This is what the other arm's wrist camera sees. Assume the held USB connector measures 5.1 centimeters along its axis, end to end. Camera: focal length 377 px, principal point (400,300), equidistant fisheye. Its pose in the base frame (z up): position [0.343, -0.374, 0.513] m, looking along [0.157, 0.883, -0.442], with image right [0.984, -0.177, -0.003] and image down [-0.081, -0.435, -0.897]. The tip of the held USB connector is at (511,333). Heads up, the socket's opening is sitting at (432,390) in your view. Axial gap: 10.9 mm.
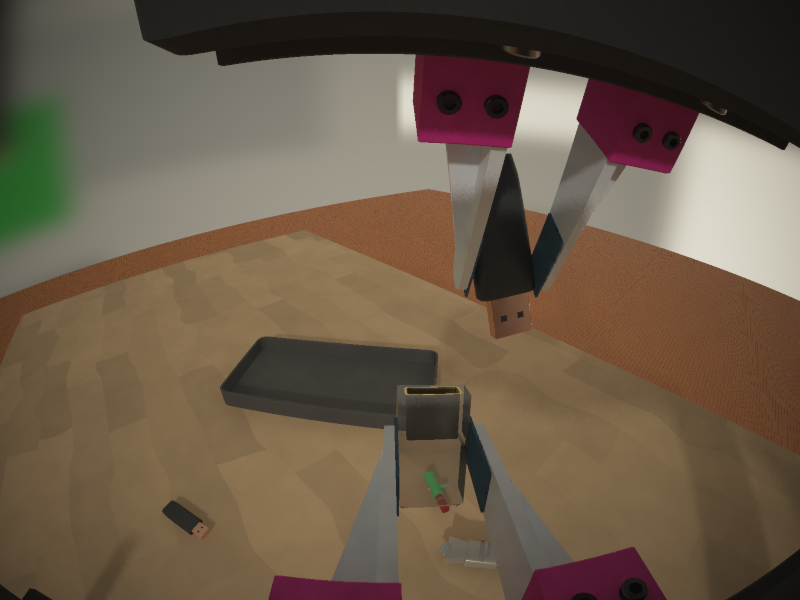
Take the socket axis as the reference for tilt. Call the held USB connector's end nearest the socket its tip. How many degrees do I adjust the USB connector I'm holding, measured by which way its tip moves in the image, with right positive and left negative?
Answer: -9.7°
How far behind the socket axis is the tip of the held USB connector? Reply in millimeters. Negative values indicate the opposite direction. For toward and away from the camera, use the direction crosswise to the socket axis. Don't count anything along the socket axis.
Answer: 24.7
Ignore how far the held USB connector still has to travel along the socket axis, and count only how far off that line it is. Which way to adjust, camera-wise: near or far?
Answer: Near.
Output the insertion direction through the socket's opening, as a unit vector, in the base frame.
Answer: [-0.08, -0.36, -0.93]
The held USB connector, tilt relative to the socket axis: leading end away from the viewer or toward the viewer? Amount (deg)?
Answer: 10.4° away
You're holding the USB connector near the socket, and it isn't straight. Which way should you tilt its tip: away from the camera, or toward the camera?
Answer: toward
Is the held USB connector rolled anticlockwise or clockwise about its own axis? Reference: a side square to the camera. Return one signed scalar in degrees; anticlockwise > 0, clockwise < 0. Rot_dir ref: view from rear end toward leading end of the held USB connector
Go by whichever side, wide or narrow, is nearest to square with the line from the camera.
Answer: 21.3
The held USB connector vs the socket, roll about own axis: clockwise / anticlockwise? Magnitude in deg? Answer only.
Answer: 4.1° anticlockwise
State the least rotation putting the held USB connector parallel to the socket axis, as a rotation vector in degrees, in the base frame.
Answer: [-6, 12, -4]
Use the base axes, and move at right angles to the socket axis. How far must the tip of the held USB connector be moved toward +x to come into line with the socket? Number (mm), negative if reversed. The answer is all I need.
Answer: -27.8
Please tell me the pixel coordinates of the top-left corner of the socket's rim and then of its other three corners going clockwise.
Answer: (406,387), (456,386), (460,393), (407,394)
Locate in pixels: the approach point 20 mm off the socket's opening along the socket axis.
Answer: (434,308)
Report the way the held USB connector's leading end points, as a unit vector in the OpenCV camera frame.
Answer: [0.20, 0.96, 0.21]
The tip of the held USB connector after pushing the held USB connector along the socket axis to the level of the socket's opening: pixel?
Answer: (509,368)
